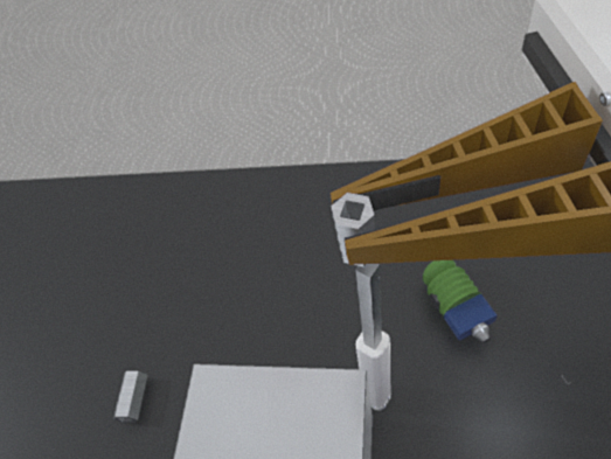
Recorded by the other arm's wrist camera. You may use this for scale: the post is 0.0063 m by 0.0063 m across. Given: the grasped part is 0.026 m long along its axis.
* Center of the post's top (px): (367, 267)
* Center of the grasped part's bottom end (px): (358, 250)
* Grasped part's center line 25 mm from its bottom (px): (352, 212)
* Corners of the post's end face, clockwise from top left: (364, 256), (379, 264), (370, 277), (355, 269)
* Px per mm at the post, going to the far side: 2.4
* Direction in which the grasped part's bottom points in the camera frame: [0.09, 0.53, 0.84]
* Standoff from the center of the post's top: 6.8 mm
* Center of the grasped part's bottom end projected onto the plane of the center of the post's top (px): (359, 259)
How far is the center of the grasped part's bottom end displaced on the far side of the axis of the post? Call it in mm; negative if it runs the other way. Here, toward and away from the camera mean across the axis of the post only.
3.3
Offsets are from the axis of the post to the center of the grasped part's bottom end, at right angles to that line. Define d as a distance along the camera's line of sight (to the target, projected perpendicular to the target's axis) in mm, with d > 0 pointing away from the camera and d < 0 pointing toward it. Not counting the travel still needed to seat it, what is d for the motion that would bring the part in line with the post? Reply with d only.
-3.3
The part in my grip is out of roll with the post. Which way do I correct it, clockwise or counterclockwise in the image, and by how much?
Clockwise, by 16°.
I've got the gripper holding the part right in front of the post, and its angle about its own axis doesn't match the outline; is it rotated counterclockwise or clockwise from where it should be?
It's rotated 16° counterclockwise from where it should be.
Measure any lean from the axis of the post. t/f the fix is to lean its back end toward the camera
false
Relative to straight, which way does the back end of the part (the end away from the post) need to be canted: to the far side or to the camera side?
Far side
